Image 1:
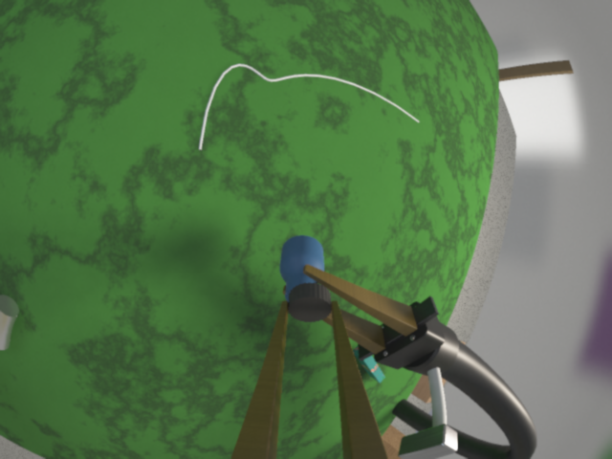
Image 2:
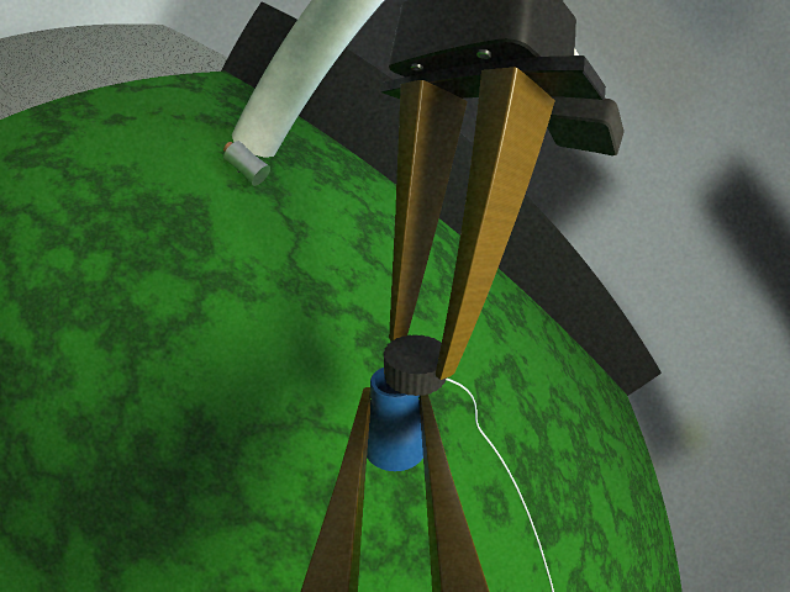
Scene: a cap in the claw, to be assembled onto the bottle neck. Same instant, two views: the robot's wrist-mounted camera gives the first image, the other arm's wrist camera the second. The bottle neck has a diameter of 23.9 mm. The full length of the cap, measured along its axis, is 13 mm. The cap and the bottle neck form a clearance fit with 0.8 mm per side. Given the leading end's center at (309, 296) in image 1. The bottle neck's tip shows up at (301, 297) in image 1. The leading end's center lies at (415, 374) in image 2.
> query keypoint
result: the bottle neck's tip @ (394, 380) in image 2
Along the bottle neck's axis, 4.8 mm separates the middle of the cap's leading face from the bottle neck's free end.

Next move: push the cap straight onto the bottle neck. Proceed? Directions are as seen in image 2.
Not yet. Move the cap 0.0097 m left. Then slide it straight on.
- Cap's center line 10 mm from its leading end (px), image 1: (309, 307)
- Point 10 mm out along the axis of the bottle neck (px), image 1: (300, 308)
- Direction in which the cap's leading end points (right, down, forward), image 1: [0.01, -0.57, 0.82]
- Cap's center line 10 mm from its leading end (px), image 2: (416, 357)
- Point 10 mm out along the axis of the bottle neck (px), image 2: (394, 364)
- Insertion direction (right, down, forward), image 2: [0.00, 0.89, 0.45]
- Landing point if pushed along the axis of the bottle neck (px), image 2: (415, 381)
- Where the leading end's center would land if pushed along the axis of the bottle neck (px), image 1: (309, 291)
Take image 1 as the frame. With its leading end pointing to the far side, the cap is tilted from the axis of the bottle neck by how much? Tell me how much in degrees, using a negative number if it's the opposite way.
0.0
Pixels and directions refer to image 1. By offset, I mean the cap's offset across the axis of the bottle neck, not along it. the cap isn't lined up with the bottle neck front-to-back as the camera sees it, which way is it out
forward, toward the camera
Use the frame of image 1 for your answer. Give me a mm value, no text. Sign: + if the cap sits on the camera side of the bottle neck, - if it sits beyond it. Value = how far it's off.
7.3
